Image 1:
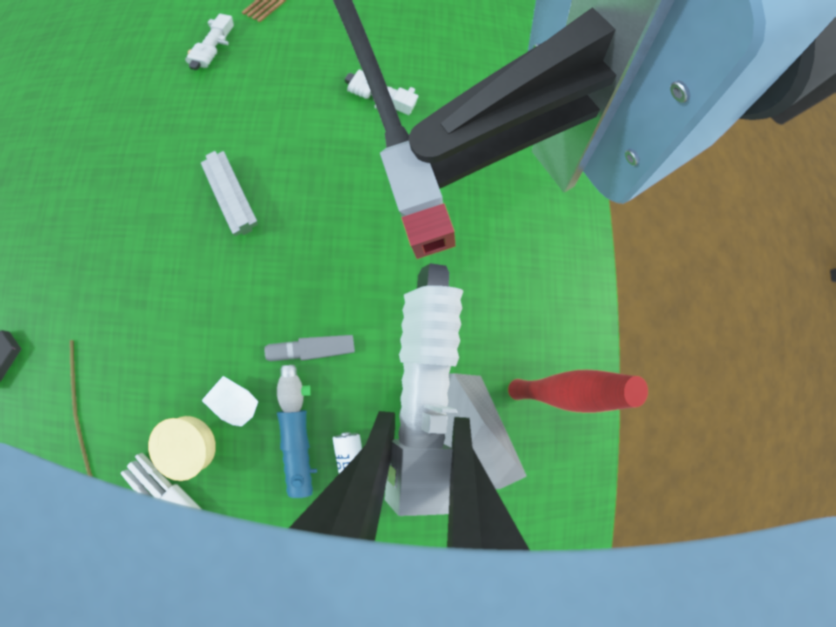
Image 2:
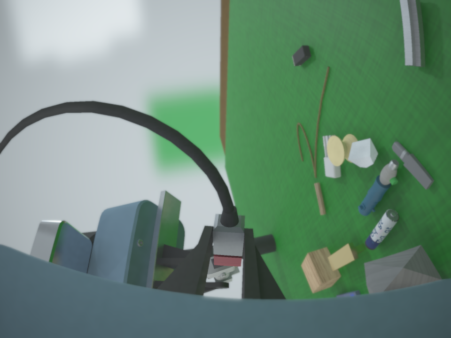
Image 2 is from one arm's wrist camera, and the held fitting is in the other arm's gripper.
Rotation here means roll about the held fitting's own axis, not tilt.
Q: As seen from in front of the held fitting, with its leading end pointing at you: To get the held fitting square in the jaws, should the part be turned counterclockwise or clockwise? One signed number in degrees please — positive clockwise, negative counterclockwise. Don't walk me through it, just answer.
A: 22
